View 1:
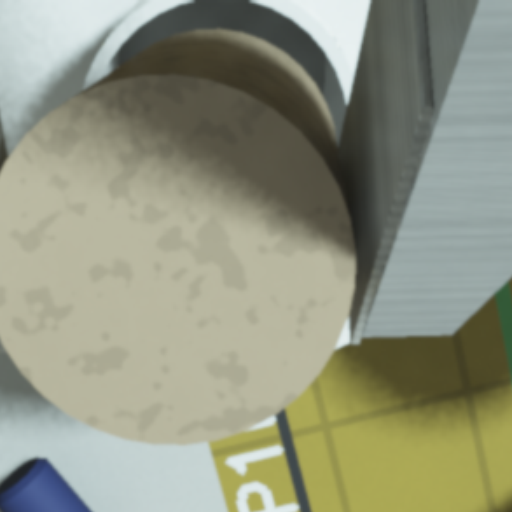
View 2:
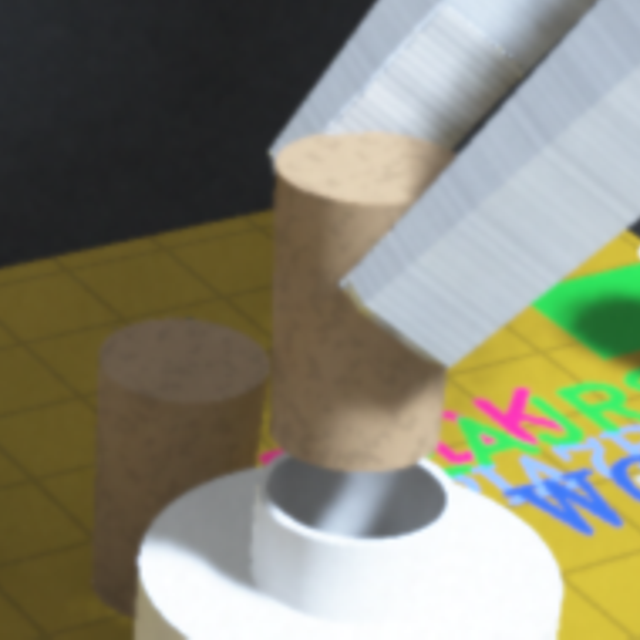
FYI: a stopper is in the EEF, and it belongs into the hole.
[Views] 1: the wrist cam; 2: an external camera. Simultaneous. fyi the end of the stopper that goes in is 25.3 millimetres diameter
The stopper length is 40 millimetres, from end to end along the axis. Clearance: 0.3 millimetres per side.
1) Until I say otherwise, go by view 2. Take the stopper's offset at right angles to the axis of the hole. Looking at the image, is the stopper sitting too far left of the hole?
Yes
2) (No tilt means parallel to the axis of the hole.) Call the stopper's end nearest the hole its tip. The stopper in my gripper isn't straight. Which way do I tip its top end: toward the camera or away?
Toward the camera.
